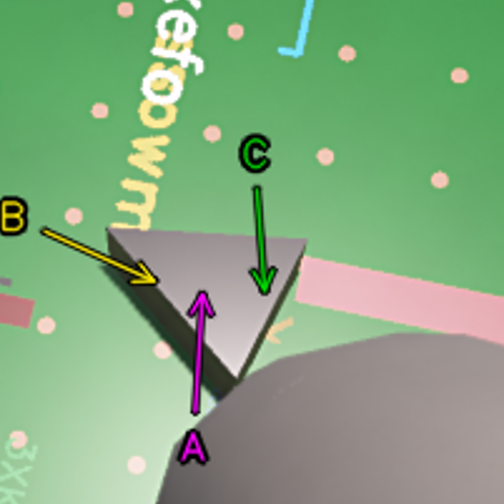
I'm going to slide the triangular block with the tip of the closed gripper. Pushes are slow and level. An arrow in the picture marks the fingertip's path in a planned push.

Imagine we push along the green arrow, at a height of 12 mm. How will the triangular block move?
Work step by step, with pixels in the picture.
The push goes from (256, 188) to (264, 290).
In the picture, it goes mostly down.
The center of mass is at (214, 297). Projected to the push's height, it's at (213, 305).
The push's line passes right of the center of mass.
Pushing down, right of the center of mass, turns it clockwise.
Answer: It slides, and turns clockwise by about 35° (seen from above).
